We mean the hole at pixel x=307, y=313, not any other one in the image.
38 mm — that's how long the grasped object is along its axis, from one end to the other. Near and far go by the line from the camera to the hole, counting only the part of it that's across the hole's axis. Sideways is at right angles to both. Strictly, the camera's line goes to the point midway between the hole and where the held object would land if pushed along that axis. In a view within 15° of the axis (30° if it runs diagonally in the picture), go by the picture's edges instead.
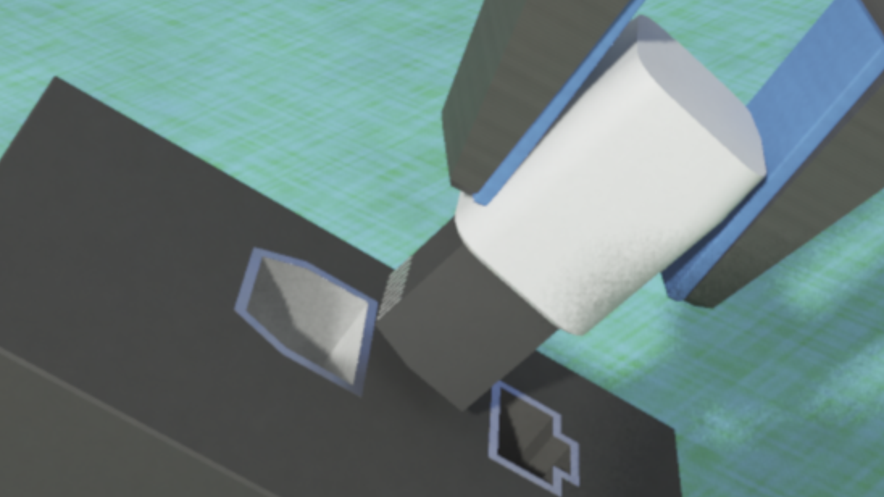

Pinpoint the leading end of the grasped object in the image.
[424, 337]

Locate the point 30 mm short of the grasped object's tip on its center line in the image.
[636, 149]

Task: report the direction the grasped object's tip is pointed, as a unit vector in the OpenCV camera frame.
[-0.65, 0.63, 0.43]

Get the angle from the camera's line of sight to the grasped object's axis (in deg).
63°

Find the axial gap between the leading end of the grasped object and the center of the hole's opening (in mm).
3.7 mm

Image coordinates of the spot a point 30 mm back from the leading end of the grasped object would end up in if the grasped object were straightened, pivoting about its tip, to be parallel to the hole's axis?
[594, 119]

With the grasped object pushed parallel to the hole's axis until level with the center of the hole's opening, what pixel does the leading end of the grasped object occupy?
[405, 361]

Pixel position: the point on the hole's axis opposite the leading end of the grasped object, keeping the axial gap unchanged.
[325, 288]

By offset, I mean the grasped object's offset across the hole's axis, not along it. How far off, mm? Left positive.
-11.1 mm

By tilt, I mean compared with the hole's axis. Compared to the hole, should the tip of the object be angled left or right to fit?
Right.

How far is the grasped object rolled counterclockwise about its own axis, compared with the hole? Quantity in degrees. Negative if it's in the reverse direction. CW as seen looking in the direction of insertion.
-4

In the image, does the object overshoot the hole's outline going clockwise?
Yes.

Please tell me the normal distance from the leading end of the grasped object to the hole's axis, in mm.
11.7 mm
